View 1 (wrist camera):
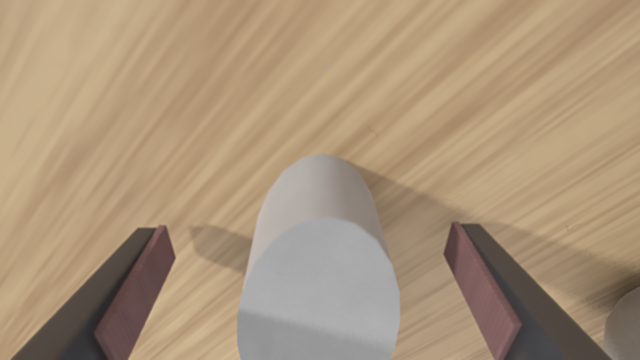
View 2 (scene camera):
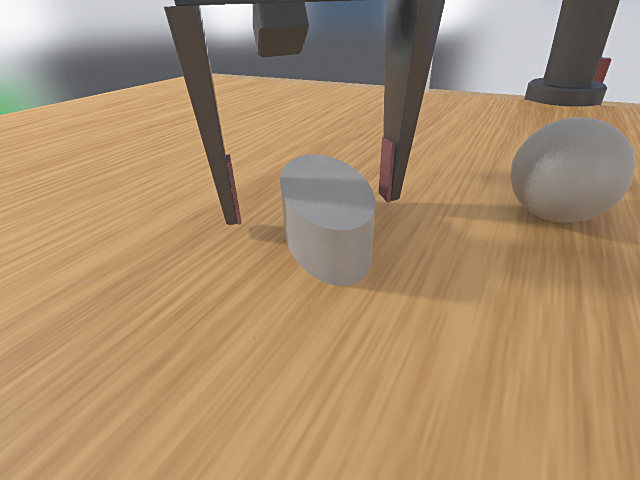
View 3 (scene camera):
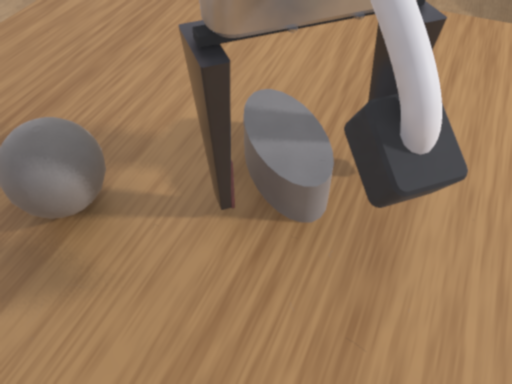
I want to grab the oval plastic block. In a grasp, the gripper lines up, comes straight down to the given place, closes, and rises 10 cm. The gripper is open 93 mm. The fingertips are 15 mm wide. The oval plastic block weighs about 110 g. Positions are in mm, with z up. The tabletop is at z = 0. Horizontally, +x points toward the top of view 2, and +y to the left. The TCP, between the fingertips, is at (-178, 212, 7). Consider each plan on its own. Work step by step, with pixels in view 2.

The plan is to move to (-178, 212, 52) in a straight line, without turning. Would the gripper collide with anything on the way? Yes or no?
Path of the gripper's tip: (314, 207) to (311, 138)
Height above the table: 7 mm to 52 mm
Nothing is in the way.
Answer: No

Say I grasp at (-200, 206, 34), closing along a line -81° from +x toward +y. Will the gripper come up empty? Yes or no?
Open fingertips: (237, 190) and (404, 175)
Their height above the table: 34 mm
Way in: clear.
Between the pads: nothing. They close 2 mm short of it.
Answer: Yes

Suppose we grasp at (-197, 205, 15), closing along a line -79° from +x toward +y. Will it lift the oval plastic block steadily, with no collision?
Open fingertips: (246, 220) and (402, 202)
Their height above the table: 15 mm
Way in: clear.
The fingers overlap it by 17 mm from their tips.
Width at the pads: 47 mm
Once gripped, the pads press on it head-on.
Weight: about 110 g
Center of mass: (325, 210), 0 mm horizontally from the middle of where it's gripped
The pads can hold that.
Answer: Yes.
